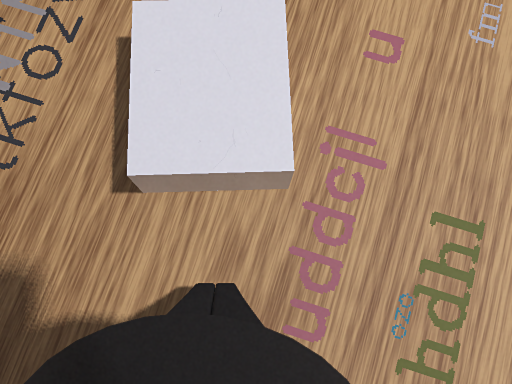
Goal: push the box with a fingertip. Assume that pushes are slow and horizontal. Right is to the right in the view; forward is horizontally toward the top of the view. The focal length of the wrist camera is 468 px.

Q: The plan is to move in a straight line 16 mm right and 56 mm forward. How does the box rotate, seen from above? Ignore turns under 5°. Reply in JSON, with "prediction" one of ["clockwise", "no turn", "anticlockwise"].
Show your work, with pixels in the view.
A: The push goes from (216, 305) to (266, 135).
In the view, it goes mostly up.
The center of mass is at (212, 97).
The push's line passes right of the center of mass.
Pushing up, right of the center of mass, turns it counterclockwise.
Answer: {"prediction": "anticlockwise"}
